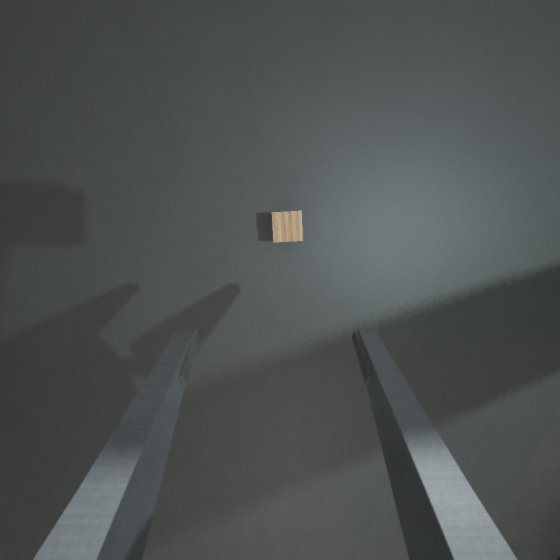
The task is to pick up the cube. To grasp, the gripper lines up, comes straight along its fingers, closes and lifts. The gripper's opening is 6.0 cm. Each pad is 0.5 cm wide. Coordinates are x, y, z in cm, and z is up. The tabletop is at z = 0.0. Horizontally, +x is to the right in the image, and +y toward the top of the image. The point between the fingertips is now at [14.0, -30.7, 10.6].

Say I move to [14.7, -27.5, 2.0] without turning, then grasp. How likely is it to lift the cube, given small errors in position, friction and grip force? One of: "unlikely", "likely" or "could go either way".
could go either way
